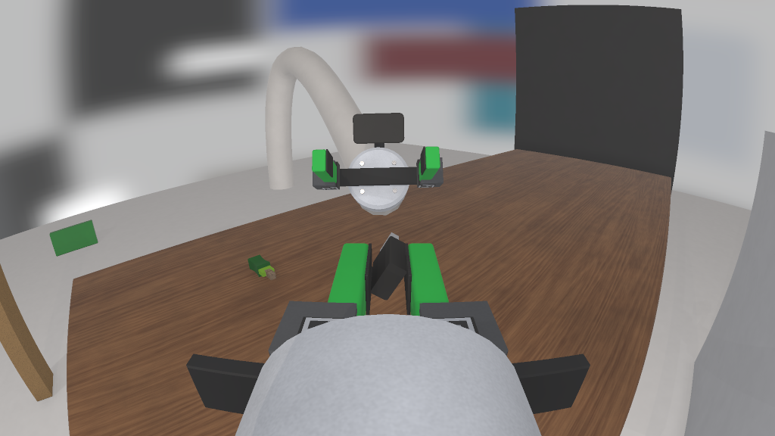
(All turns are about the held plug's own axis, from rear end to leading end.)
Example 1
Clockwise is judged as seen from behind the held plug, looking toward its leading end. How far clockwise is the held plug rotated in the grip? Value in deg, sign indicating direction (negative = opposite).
30

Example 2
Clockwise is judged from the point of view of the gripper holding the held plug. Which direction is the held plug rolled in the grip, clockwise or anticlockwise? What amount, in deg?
Clockwise, 30°
